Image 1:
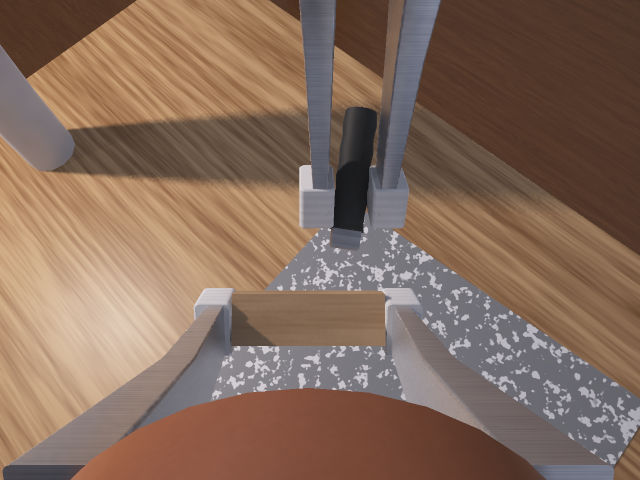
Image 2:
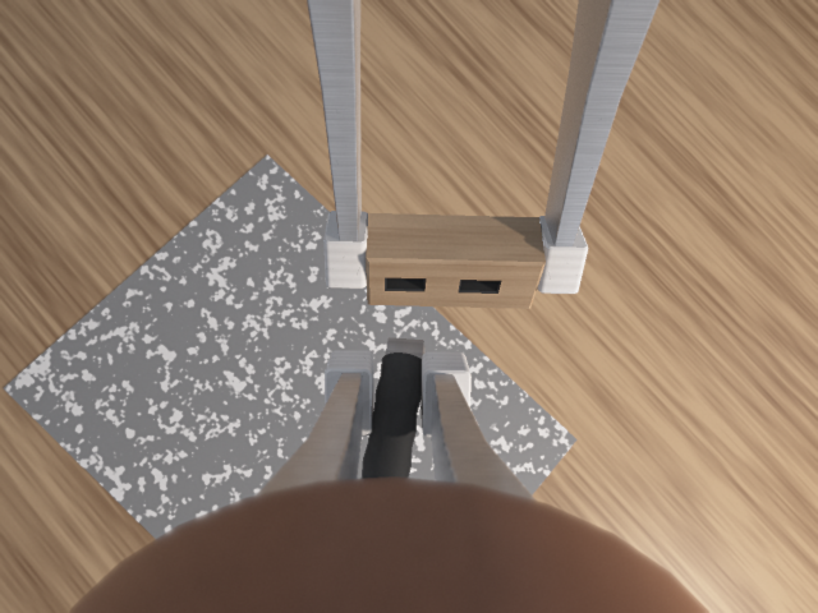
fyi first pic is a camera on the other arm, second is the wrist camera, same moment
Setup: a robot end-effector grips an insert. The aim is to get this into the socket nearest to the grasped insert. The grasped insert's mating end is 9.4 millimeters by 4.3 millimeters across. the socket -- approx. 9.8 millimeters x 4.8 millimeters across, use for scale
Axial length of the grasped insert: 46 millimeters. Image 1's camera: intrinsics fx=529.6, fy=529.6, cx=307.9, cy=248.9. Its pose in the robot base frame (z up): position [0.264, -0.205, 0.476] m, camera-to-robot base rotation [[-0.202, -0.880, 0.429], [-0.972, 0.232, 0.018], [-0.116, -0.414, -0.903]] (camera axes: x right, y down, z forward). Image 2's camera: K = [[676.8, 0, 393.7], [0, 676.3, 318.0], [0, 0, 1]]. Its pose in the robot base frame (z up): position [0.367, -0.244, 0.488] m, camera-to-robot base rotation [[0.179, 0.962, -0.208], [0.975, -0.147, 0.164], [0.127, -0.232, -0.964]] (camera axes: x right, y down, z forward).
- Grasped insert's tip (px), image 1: [343, 248]
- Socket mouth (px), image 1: [348, 290]
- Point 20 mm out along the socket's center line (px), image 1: [347, 227]
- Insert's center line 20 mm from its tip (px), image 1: [351, 189]
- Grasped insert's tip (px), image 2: [407, 342]
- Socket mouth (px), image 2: [405, 284]
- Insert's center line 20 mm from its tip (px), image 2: [395, 412]
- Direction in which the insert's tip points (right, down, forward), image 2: [0.15, -0.83, 0.54]
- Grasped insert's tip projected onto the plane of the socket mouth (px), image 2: [407, 299]
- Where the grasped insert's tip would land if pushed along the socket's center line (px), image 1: [344, 290]
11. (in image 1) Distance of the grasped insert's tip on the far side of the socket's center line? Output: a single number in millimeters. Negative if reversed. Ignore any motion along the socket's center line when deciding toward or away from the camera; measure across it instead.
6.5
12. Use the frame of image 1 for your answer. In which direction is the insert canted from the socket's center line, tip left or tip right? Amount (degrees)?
Left, 8 deg
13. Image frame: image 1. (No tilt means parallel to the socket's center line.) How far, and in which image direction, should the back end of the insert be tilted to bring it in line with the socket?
8° to the left
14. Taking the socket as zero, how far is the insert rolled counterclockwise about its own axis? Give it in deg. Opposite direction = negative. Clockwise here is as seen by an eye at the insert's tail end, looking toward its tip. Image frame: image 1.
7
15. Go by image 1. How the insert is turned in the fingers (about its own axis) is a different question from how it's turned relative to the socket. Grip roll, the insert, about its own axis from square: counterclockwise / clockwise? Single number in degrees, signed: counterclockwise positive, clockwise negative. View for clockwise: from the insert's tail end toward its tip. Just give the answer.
6
